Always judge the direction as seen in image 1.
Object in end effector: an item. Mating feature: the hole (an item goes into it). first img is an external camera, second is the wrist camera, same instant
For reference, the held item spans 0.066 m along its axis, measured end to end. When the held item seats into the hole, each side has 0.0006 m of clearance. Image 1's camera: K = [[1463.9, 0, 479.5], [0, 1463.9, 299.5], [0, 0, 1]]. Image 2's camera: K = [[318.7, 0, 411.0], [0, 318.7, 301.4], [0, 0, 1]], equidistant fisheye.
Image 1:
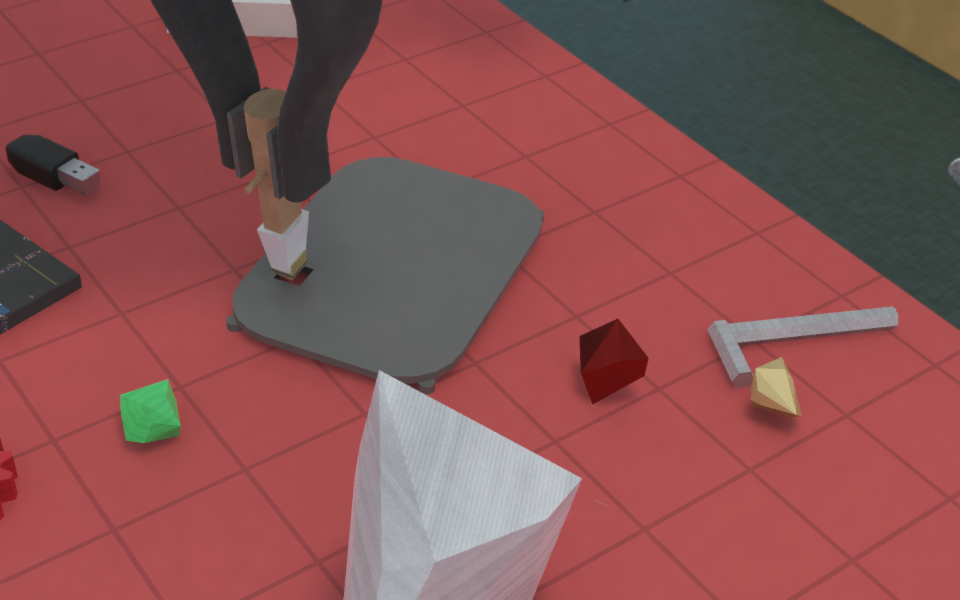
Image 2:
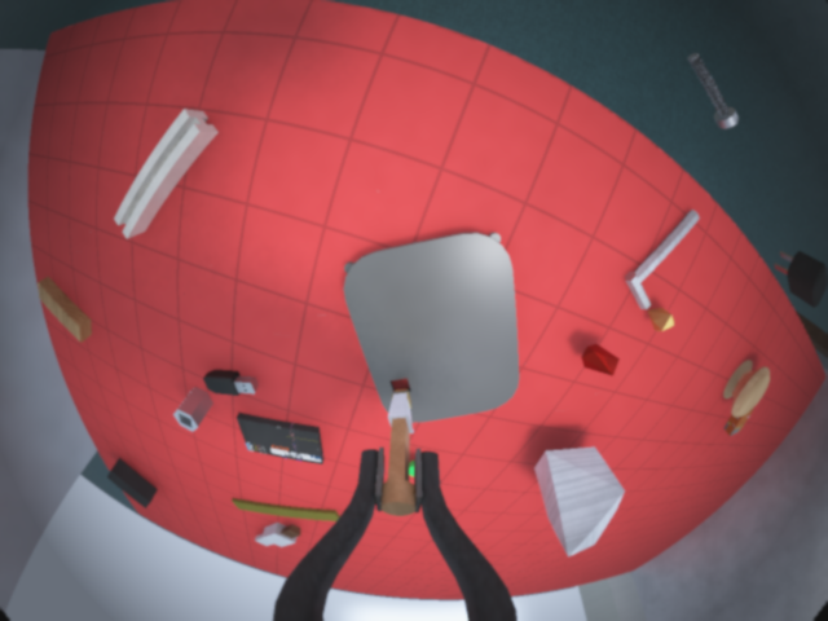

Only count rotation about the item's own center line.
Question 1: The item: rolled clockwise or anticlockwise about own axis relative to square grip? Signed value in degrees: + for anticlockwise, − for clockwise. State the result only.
+11
